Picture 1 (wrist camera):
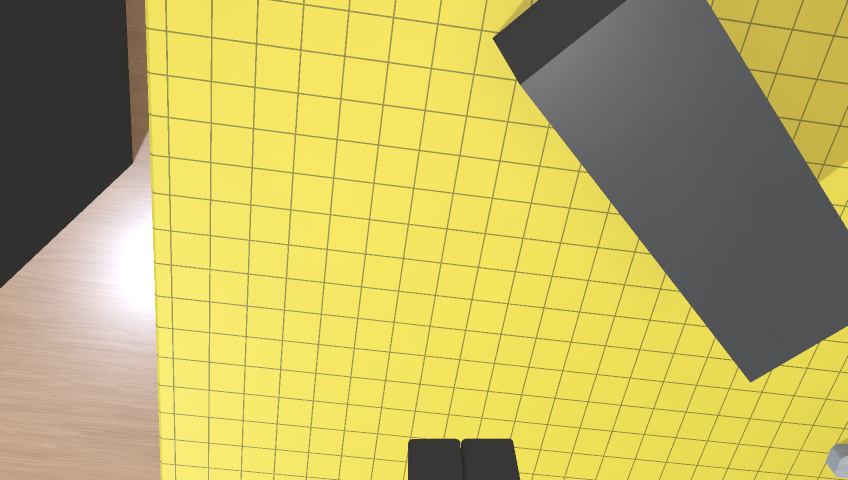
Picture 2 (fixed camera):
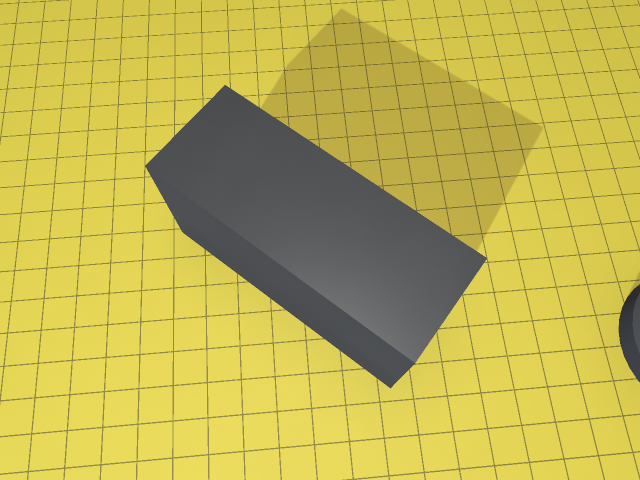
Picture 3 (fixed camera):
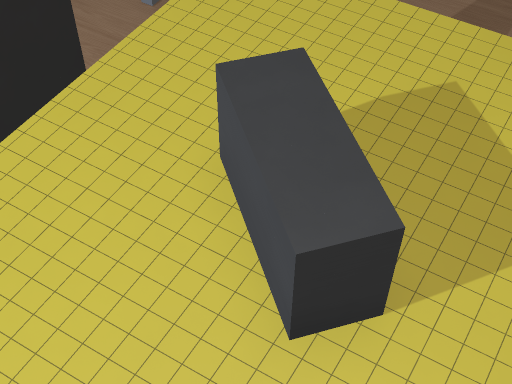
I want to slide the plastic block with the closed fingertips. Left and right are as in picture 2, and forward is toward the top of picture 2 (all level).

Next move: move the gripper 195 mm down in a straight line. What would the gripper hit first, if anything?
Nothing
